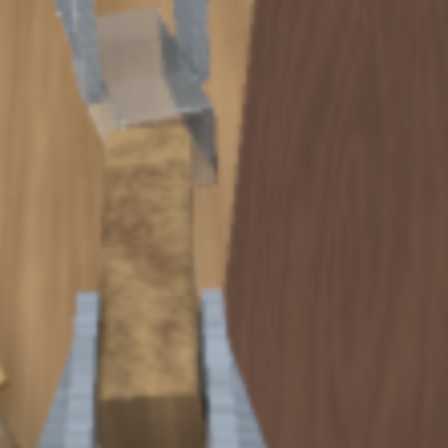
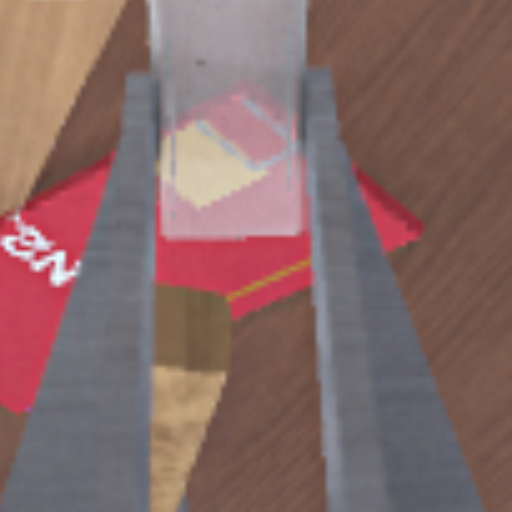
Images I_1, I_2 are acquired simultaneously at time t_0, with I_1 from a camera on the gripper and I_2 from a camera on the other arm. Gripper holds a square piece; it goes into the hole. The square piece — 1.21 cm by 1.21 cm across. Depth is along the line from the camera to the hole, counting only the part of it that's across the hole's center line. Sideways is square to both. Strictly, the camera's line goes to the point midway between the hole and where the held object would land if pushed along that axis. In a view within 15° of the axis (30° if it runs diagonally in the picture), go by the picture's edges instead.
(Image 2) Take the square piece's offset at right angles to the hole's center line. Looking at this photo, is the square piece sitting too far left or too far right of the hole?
It's sitting too far left.
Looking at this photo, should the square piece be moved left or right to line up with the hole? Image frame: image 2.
It should be moved right.
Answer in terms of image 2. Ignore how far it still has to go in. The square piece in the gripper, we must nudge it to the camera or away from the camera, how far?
Away from the camera, 8.0 mm.
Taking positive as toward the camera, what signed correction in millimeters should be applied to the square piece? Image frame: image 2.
-8.0 mm
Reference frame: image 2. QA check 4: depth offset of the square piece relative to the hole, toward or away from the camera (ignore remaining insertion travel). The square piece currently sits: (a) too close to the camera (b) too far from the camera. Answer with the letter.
a
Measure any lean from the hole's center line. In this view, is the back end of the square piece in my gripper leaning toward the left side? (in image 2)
Yes
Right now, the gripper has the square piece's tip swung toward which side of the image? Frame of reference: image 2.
Right
